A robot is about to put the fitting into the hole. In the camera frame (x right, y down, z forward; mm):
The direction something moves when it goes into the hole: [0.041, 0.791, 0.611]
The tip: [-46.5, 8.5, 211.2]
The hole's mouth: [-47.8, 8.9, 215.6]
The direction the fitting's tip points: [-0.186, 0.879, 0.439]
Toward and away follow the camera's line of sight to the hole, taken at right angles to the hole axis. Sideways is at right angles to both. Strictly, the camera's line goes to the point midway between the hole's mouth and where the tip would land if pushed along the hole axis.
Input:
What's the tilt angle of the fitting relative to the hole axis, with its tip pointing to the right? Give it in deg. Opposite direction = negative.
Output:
-16
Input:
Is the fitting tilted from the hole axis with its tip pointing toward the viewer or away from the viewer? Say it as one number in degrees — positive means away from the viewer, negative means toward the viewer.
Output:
-7
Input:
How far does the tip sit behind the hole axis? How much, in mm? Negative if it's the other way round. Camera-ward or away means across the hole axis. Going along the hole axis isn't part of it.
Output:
-3.5
